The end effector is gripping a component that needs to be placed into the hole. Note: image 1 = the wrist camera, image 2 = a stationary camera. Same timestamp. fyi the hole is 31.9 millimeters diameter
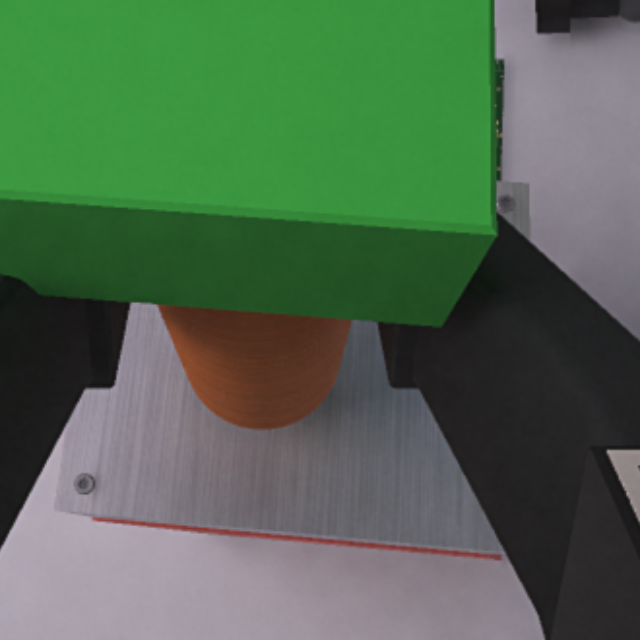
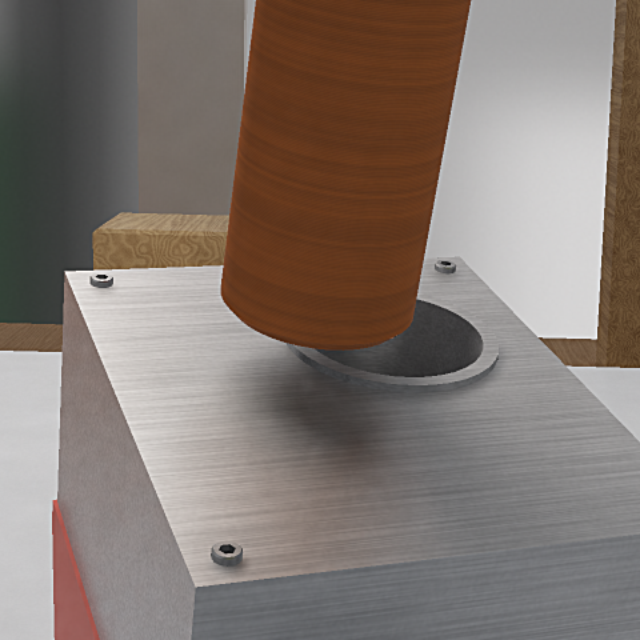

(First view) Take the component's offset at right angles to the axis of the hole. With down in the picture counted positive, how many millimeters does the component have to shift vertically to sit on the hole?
-17.2 mm
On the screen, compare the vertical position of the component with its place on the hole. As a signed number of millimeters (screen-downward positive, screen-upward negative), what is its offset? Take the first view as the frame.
+17.2 mm
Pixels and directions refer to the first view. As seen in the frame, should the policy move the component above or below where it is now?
Above
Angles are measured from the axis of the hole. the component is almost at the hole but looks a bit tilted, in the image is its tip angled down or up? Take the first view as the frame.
its tip is angled down.
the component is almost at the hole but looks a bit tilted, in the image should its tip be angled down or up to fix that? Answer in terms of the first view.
its tip should be angled up.
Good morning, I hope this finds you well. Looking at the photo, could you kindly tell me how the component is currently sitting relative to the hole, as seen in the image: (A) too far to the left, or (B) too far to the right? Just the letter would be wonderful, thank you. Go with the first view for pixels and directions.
B
